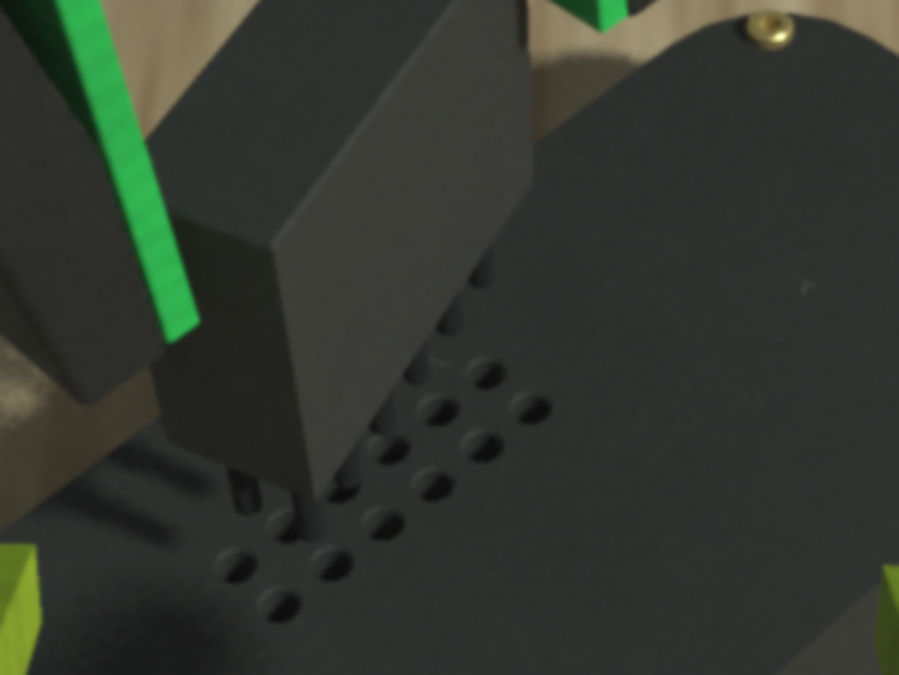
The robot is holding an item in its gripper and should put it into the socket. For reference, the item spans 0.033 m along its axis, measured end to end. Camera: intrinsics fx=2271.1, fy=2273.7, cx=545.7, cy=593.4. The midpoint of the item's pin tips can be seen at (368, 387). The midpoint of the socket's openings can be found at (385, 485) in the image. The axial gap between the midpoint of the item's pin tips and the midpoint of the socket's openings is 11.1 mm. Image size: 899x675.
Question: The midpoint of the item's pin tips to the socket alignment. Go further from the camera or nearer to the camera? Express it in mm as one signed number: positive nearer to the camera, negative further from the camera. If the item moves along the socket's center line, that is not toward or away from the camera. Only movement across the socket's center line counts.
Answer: 0

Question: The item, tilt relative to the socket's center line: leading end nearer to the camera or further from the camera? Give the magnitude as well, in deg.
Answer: further, 1.3°

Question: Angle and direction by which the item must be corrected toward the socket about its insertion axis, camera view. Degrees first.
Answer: 20.0° clockwise

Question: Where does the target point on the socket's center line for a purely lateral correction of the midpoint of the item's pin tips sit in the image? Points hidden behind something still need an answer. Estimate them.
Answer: (366, 390)

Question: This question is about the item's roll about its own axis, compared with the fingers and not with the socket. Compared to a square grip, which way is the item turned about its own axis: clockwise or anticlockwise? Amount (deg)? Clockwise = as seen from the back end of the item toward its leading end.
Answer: anticlockwise, 20.0°

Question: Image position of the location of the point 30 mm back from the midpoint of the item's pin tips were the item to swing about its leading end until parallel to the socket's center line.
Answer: (303, 71)
